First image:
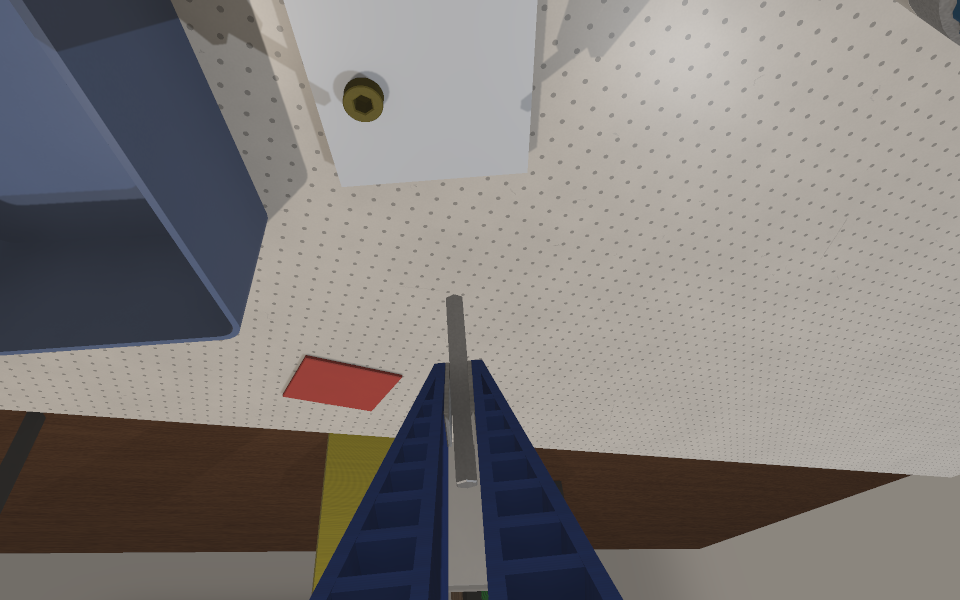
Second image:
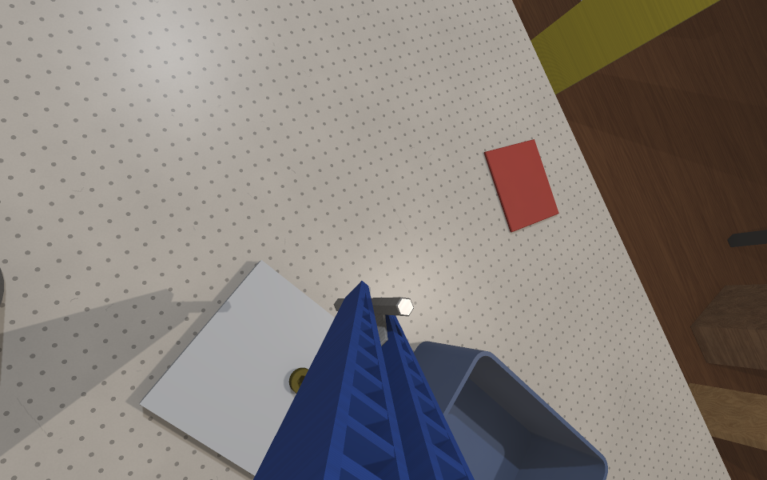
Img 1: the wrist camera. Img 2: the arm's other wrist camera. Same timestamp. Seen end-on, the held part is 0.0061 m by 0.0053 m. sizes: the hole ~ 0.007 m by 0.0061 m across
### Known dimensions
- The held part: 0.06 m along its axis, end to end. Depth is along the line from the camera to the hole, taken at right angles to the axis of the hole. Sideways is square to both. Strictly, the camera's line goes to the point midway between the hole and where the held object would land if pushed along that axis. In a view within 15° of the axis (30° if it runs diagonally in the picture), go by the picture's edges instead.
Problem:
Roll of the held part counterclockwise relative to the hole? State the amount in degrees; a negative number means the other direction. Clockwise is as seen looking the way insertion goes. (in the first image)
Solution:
1

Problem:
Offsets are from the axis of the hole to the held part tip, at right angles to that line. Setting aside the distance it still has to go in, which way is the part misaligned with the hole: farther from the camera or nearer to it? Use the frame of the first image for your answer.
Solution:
Farther

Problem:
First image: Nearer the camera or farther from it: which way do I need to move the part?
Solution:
Nearer the camera.

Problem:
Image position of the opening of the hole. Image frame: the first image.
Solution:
(363, 105)

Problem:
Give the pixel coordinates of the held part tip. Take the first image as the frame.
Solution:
(454, 299)

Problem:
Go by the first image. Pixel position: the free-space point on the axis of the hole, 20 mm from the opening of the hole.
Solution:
(359, 139)

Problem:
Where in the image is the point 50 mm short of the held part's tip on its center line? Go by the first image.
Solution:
(464, 448)

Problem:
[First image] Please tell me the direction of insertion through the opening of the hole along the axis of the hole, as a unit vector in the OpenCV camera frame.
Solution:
[-0.09, -0.79, 0.61]

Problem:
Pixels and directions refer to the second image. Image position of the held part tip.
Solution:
(340, 305)

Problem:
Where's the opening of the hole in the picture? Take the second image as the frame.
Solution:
(303, 382)

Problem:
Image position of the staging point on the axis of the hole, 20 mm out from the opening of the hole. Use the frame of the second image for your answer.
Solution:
(313, 389)

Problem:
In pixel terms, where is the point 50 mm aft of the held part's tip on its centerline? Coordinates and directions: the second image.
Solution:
(391, 306)

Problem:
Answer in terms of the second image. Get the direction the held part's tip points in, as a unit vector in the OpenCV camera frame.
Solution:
[-0.42, 0.14, 0.90]

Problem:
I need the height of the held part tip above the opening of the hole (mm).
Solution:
62 mm

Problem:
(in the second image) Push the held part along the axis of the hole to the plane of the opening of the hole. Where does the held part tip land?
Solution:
(304, 304)

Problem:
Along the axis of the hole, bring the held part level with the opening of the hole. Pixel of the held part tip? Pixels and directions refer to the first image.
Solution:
(445, 177)
